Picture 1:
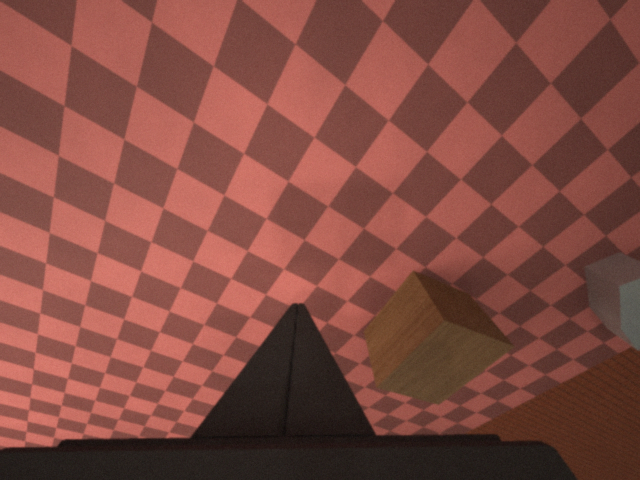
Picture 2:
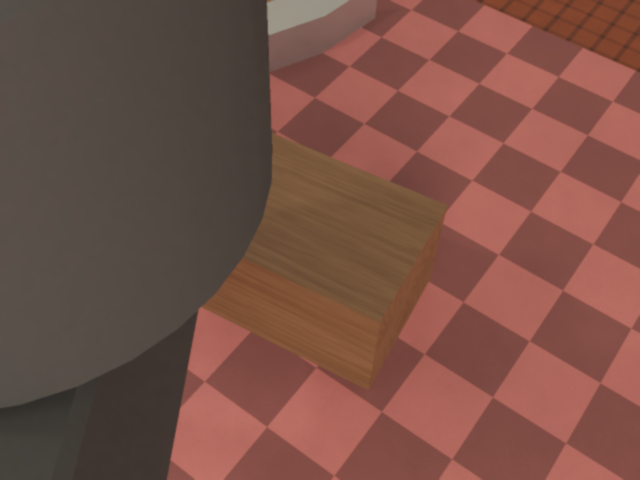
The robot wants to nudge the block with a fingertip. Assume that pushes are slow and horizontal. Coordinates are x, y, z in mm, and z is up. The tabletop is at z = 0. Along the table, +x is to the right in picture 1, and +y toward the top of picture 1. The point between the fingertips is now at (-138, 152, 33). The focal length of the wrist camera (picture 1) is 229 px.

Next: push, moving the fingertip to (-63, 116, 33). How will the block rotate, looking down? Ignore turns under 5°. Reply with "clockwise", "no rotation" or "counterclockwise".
no rotation

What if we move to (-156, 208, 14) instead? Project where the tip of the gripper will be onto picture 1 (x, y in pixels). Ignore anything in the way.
(259, 198)
